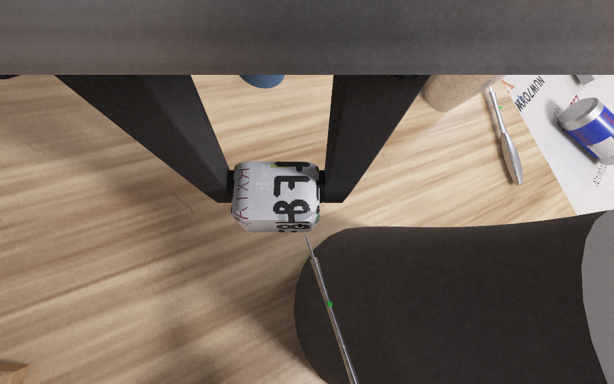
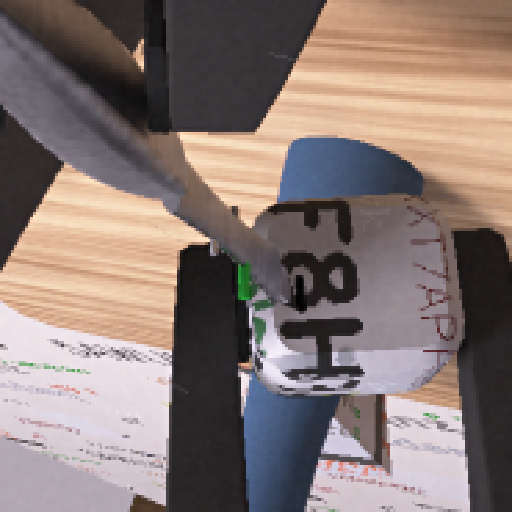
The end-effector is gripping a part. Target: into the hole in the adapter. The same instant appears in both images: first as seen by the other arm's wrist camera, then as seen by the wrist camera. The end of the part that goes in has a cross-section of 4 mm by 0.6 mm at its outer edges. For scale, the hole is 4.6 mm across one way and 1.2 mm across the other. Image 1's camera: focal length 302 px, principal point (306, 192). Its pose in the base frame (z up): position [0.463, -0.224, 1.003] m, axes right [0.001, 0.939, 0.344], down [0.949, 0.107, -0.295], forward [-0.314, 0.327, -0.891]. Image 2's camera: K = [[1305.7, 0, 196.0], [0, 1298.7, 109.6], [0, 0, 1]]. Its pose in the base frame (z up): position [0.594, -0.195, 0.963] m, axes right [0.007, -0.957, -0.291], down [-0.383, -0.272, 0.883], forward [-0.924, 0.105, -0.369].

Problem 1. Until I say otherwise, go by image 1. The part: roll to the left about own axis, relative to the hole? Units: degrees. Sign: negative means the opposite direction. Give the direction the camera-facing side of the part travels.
0
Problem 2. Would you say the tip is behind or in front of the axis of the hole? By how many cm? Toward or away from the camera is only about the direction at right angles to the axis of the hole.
0.0 cm
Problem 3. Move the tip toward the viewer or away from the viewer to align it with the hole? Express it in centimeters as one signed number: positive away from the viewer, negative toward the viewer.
0.0
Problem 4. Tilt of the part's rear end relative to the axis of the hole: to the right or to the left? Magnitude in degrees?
right, 18 degrees
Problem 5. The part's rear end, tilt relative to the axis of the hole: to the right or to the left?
right
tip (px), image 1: (305, 235)
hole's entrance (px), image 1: (299, 225)
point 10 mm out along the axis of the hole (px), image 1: (299, 261)
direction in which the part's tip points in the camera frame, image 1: [-0.32, -0.90, 0.29]
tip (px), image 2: (288, 288)
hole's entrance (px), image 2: (300, 294)
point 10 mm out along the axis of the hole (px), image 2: (308, 270)
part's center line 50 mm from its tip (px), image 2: (136, 144)
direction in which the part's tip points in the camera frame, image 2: [0.31, 0.35, 0.88]
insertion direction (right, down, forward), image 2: [-0.01, 0.39, 0.92]
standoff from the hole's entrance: 0.3 cm
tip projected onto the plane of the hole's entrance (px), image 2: (287, 294)
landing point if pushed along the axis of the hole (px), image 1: (305, 225)
